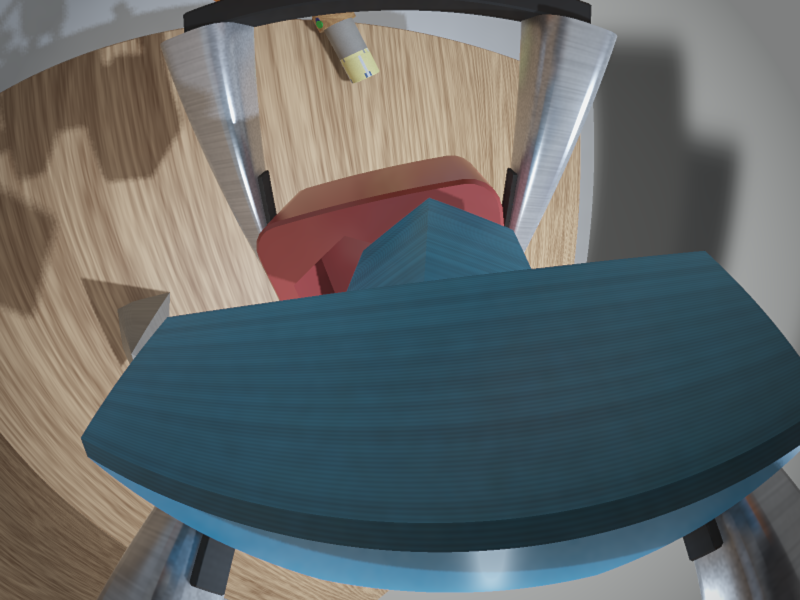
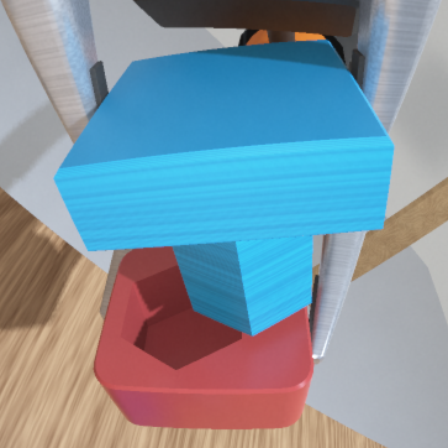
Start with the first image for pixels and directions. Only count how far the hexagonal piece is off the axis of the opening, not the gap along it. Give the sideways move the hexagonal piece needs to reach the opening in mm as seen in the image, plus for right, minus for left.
-17.3 mm
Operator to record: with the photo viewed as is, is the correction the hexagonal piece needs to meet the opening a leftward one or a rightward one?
Leftward
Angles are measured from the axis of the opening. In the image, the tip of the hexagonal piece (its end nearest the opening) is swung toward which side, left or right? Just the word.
right
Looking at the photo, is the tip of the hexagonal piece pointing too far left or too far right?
It's pointing too far right.
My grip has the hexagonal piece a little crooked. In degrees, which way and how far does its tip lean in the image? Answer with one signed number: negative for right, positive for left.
-5°
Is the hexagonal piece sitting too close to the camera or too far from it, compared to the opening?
Too close
